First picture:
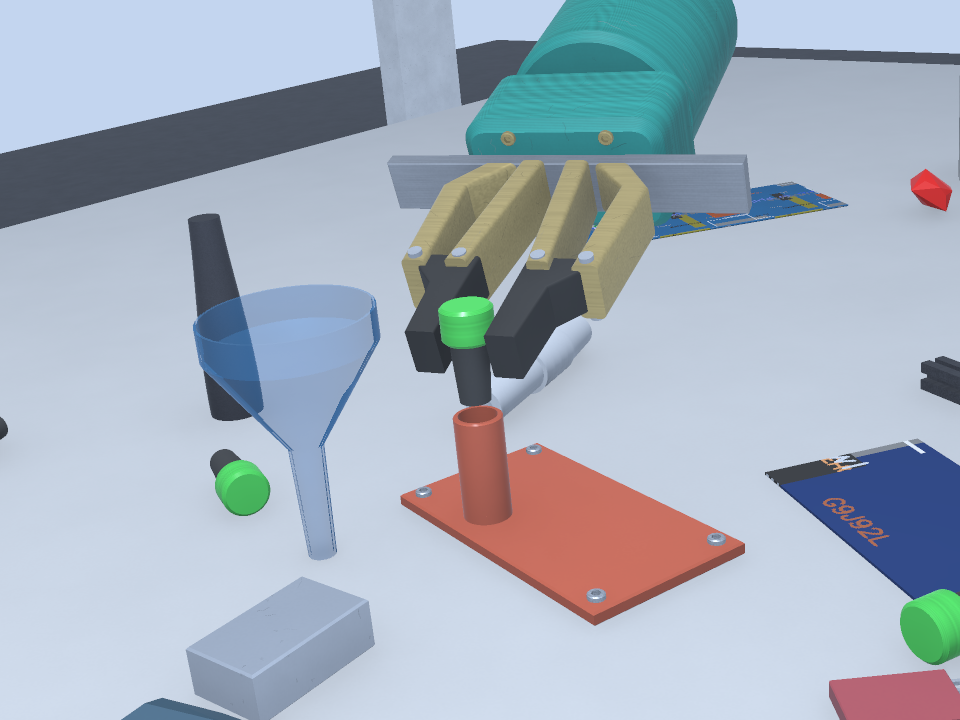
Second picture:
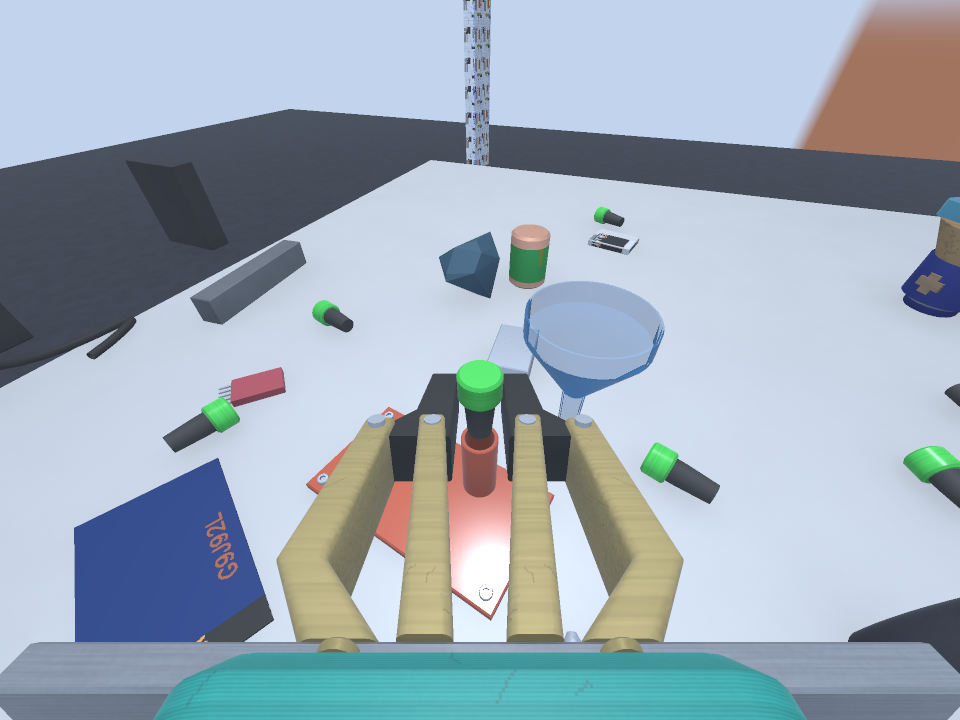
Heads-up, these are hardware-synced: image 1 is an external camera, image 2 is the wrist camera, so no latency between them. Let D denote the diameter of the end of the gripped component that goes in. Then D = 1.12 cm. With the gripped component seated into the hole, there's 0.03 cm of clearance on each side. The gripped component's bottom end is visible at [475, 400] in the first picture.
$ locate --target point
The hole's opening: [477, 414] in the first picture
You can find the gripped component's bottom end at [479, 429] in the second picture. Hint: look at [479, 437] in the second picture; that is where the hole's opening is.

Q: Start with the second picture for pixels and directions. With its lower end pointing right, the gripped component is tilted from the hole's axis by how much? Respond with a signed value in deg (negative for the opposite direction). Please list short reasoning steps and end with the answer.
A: Lower end at [479, 429]
20 mm back along its center line: [479, 393]
If it were straight, that would be at [479, 393]
The difference has a component of 0.2 px right
At about 2.87 px/mm, that's 0.2 / 2.87 = 0.1 mm
Its tail end leans asin(0.1 / 20) = 0° that way
Final answer: 0
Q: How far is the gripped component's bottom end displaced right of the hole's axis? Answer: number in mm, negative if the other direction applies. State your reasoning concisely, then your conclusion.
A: Lower end at [479, 429], hole at [479, 437]
Gap along the axis ≈ 4.8 mm
Pushed straight in, it lands at [479, 437]
Its miss has a component of 0.0 px right
Scale that way ≈ 2.55 px/mm
Offset = 0.0 / 2.55 = 0.0 mm
Final answer: 0.0
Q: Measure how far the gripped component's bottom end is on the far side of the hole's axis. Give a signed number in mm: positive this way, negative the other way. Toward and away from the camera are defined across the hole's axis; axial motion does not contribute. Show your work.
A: The second picture: lower end at [479, 429], hole at [479, 437]
The first picture: lower end at [475, 400], hole at [477, 414]
Let g be the gap along the axis, d the offset away from the second picture's camera, and s the offset to the right in the second picture
s ≈ 0.0 mm
In the second picture it looks 3.1 mm out along the axis: 0.6 g + 0.8 d = 3.1
In the first picture it looks 4.4 mm out along the axis: 0.92 g - 0.35 d + 0.17 s = 4.4
Solving: g = 4.9 mm, d = 0.2 mm
Final answer: 0.2
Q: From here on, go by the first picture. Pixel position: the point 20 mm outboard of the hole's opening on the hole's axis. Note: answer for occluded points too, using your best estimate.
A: [470, 351]
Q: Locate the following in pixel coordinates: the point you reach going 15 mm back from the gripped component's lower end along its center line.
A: [470, 352]
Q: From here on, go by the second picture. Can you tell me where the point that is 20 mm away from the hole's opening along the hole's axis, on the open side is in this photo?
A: [479, 403]
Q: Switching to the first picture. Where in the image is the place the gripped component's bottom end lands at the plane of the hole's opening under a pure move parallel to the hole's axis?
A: [477, 415]
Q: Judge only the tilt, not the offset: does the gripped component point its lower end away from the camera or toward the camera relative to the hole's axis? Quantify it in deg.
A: 0°
